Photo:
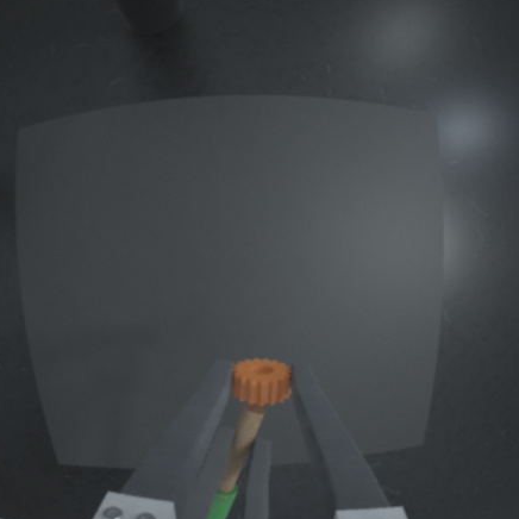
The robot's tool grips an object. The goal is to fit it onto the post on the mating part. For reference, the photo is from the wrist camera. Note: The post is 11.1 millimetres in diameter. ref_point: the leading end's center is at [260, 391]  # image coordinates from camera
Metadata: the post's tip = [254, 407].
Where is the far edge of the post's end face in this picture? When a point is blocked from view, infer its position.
[256, 403]
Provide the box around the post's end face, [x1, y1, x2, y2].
[244, 402, 264, 413]
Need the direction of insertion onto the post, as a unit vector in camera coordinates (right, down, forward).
[-0.32, 0.92, 0.22]
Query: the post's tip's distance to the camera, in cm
17.6 cm
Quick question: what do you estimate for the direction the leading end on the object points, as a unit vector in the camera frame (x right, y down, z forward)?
[-0.03, 0.96, 0.28]
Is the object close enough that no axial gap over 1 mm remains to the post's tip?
no
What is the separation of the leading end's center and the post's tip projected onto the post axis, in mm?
9 mm
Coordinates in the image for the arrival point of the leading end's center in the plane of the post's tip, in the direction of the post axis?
[255, 406]
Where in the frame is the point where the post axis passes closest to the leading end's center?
[260, 392]
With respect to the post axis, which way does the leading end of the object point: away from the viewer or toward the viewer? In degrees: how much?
away, 5.9°
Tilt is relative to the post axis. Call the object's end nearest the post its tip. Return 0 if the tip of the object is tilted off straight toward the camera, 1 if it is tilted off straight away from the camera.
1
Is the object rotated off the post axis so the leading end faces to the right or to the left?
right
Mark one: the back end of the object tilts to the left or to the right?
left
